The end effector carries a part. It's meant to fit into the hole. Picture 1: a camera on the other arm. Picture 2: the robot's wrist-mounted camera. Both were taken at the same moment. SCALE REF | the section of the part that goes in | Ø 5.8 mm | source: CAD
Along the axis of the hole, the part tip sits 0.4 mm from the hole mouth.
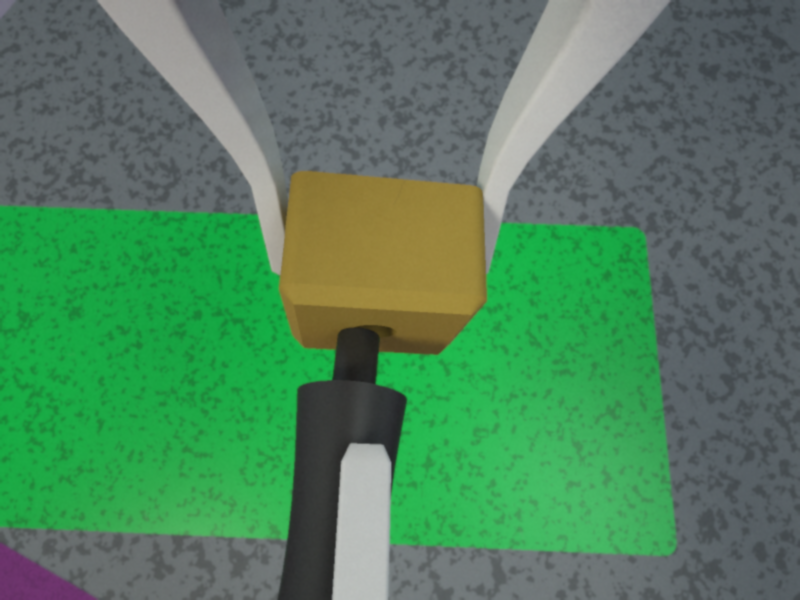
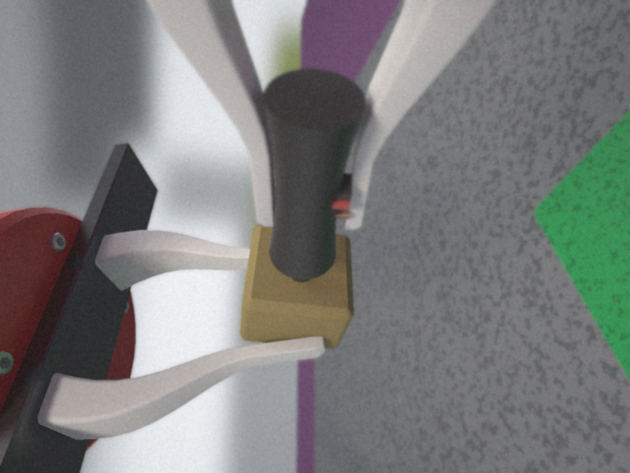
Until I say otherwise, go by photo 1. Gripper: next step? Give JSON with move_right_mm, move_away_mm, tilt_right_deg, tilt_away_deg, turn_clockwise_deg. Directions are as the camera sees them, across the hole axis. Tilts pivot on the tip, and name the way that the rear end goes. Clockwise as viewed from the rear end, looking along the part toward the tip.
{"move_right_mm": 1.9, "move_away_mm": -0.7, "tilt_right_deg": 3, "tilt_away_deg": 6, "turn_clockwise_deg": 0}
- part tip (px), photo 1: (359, 335)
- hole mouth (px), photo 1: (373, 331)
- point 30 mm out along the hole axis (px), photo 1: (363, 579)
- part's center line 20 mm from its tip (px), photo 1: (342, 490)
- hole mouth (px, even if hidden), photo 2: (297, 265)
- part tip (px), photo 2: (301, 271)
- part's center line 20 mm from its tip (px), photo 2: (305, 216)
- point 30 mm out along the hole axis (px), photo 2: (321, 168)
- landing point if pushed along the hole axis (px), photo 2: (300, 272)
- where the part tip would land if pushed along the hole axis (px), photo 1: (359, 332)
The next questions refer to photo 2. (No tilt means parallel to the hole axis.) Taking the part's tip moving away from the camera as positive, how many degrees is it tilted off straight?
4°
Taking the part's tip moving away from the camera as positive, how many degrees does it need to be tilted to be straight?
-4°
